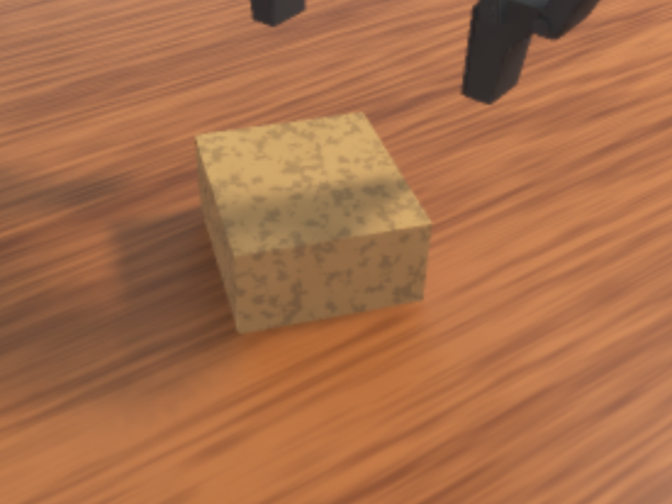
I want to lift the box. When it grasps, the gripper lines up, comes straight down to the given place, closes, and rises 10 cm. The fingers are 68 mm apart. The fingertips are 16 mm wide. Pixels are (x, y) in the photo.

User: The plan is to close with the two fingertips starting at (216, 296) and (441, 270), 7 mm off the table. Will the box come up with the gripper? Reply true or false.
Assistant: true
